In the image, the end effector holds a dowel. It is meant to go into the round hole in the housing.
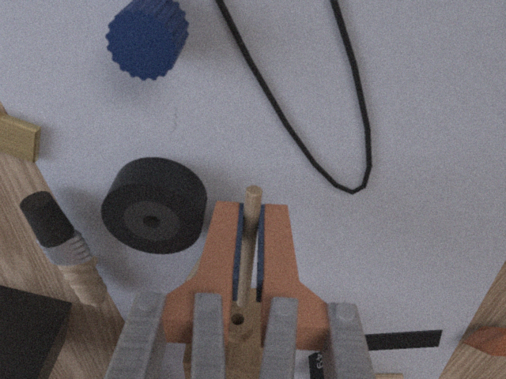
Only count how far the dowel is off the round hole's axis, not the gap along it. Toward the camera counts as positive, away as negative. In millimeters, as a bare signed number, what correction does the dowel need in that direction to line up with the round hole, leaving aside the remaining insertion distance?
-3.8
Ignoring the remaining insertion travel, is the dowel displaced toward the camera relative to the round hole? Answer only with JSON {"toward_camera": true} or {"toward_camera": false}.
{"toward_camera": true}
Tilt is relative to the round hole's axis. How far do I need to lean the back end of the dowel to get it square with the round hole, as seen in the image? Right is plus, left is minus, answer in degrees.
-2°
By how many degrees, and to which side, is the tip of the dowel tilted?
2° to the left
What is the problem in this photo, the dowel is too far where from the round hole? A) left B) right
B
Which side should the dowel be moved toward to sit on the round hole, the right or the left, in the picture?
left
